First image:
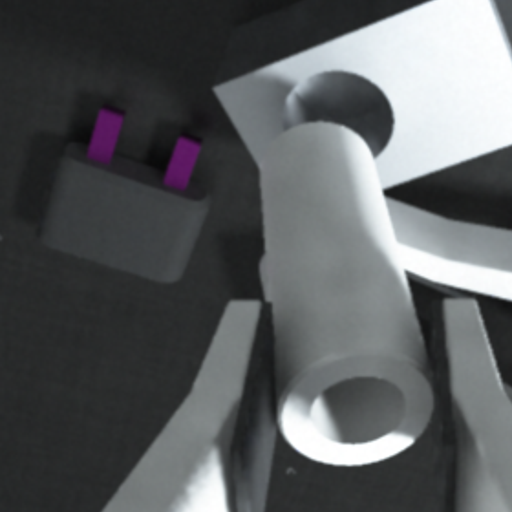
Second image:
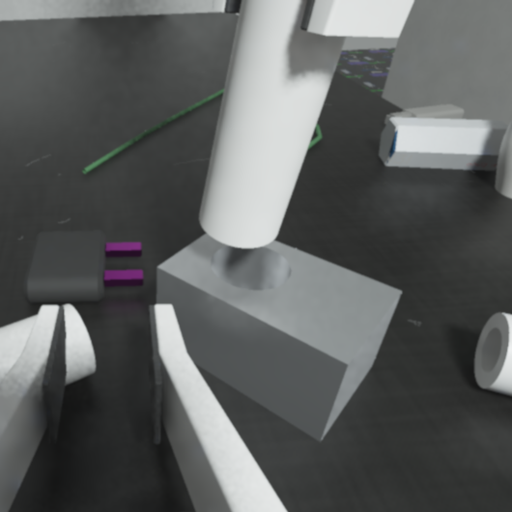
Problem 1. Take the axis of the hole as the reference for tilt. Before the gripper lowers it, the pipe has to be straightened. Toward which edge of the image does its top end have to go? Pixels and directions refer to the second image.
Left

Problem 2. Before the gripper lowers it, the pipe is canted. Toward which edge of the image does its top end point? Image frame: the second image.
Right

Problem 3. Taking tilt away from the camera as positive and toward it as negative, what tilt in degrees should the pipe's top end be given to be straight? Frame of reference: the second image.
+6°

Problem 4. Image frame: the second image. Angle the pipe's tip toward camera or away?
toward

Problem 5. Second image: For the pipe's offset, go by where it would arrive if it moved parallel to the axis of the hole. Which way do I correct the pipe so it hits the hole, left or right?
right

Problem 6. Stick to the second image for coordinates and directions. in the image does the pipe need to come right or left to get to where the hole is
right

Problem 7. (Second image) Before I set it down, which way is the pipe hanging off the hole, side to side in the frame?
Left
